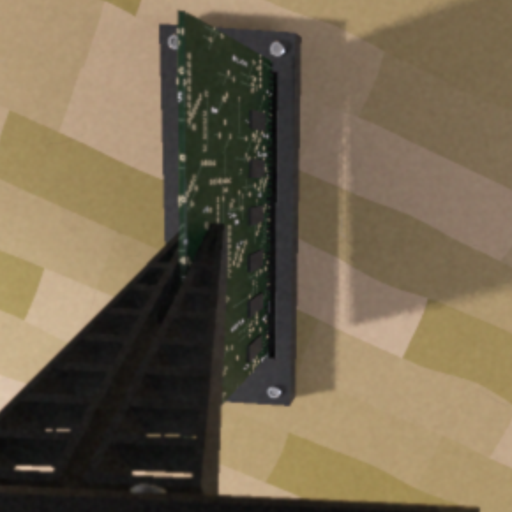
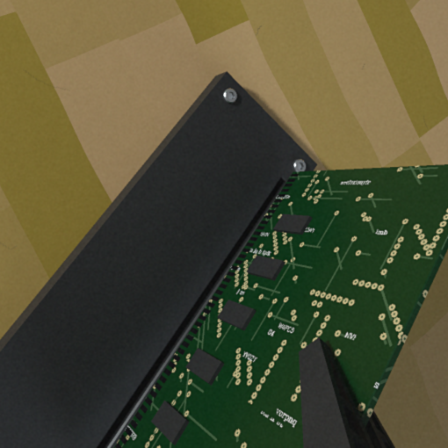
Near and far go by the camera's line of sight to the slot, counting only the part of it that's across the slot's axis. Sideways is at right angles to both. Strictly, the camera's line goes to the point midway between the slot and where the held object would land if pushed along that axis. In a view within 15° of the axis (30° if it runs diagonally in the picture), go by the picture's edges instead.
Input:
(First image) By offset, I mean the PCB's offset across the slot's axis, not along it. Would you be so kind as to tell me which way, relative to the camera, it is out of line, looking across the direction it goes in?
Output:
Toward the camera
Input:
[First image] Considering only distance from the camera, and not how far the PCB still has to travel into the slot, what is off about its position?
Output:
It is too close to the camera
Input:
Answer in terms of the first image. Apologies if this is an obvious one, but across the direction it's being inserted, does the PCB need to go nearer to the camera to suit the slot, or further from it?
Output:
further
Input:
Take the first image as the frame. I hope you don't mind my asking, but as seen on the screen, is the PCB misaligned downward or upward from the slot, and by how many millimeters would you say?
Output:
Upward, 2.6 mm
